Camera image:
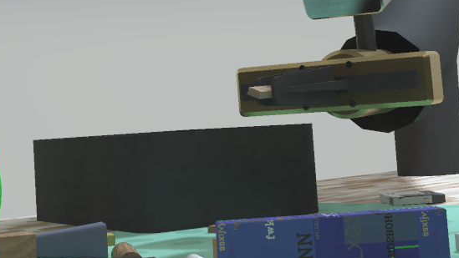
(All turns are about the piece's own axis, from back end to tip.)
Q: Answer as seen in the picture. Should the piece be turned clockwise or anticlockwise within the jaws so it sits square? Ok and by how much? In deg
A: Anticlockwise, 24 degrees
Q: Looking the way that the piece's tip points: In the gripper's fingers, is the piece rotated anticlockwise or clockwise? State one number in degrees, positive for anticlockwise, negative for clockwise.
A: 24
